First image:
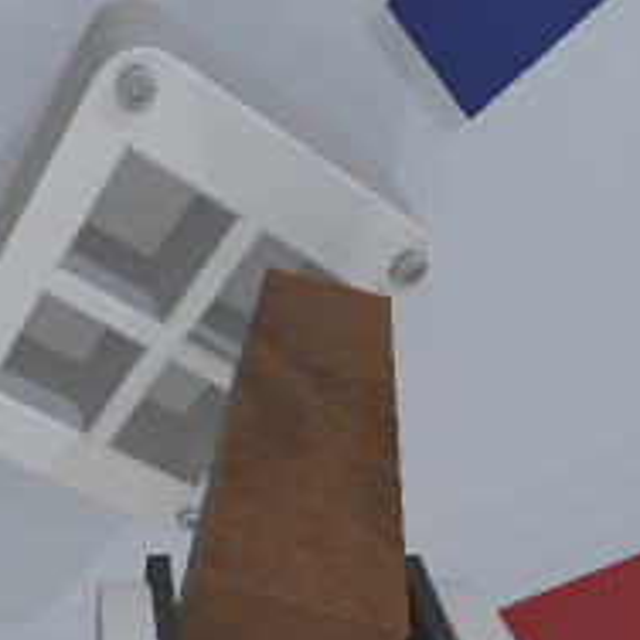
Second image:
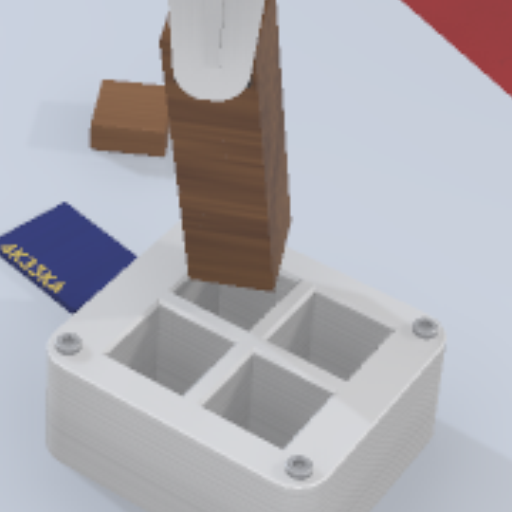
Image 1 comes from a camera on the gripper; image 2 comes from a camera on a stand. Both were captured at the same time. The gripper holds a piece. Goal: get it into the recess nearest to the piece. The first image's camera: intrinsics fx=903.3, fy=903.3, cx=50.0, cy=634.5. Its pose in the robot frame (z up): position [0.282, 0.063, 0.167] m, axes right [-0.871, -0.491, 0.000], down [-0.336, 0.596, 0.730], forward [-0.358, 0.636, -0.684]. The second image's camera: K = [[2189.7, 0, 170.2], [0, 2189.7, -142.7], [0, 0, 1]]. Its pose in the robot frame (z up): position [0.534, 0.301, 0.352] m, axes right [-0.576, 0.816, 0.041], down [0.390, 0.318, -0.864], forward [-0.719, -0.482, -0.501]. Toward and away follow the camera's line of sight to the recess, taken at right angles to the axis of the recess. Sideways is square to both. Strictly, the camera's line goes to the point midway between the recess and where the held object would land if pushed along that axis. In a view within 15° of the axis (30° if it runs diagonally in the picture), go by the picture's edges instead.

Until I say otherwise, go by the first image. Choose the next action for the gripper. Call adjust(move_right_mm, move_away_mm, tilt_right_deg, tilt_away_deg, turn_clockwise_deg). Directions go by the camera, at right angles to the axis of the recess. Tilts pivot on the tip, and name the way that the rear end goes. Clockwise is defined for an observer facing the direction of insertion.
adjust(-3.8, -2.6, 10, 12, 21)

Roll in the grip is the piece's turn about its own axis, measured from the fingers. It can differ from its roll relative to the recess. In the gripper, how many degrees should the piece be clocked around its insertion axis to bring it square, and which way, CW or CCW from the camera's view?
9° CCW
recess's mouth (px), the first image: [272, 319]
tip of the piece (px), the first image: [307, 340]
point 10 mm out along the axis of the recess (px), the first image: [283, 350]
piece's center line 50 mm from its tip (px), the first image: [288, 509]
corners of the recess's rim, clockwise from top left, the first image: [263, 235], [361, 297], [280, 392], [187, 340]
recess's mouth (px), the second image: [235, 284]
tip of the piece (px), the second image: [240, 250]
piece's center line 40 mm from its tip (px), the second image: [229, 137]
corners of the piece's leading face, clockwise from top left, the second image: [208, 209], [291, 222], [273, 292], [188, 279]
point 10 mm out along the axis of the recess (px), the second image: [237, 249]
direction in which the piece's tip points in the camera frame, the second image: [0.08, 0.72, 0.69]
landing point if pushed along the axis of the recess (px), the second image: [239, 271]
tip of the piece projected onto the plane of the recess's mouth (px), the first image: [300, 321]

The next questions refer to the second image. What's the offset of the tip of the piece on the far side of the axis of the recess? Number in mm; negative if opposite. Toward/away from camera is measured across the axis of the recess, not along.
4.5

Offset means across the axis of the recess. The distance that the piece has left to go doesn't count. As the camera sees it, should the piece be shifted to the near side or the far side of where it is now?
the near side
